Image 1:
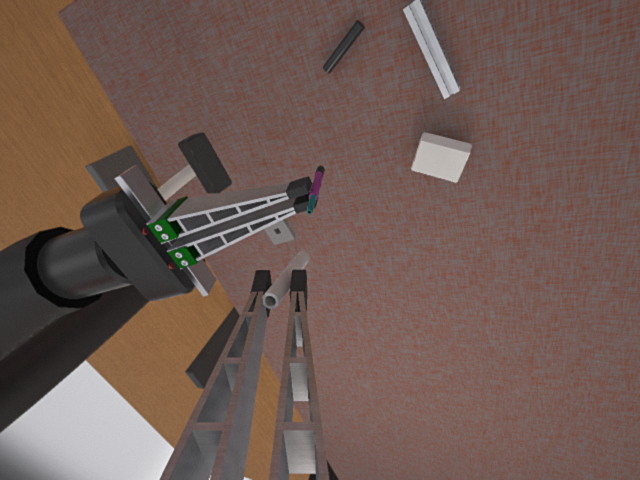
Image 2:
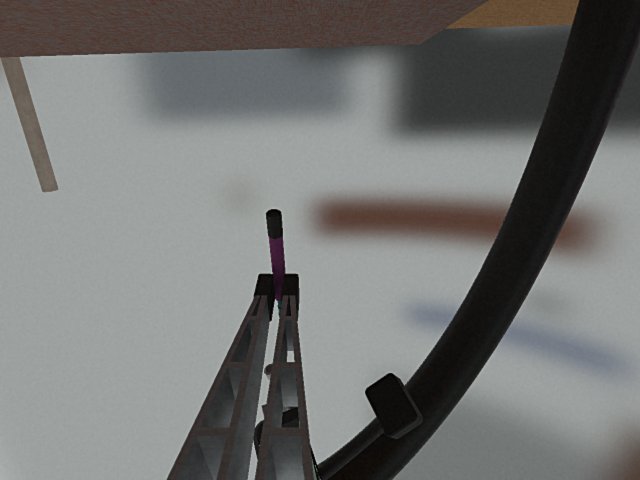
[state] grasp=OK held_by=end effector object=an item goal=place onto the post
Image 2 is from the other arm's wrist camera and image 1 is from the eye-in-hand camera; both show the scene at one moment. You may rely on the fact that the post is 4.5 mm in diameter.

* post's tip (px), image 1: (309,212)
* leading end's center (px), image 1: (303,257)
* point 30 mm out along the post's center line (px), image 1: (302,238)
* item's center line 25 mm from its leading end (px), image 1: (289,275)
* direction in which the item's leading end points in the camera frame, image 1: [0.22, -0.31, 0.93]
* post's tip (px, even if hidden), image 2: (283,325)
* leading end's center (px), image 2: (269,368)
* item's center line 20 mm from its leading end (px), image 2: (281,388)
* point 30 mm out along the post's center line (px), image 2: (286,360)
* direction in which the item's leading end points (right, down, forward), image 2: [-0.29, -0.79, -0.54]
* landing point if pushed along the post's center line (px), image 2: (264,330)
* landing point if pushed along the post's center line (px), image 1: (310,226)

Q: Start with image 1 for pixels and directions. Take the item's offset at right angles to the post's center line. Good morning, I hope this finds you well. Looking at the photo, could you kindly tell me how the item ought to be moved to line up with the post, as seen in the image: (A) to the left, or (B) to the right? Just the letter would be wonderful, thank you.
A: A

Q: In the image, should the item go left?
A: Yes

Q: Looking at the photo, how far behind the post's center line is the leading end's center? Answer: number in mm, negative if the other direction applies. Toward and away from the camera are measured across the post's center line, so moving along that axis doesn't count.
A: 10

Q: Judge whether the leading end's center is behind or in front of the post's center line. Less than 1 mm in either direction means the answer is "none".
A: behind

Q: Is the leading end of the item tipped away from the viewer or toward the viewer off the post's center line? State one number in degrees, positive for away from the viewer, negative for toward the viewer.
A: 13.2

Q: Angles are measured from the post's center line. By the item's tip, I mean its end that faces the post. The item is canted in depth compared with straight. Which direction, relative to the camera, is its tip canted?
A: Away from the camera

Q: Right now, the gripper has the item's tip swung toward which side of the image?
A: Right

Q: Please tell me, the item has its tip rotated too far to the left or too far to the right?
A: Too far to the right.

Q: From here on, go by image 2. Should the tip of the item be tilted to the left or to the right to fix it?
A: The tip should be tilted to the right.

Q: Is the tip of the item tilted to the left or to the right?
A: The tip is tilted to the left.
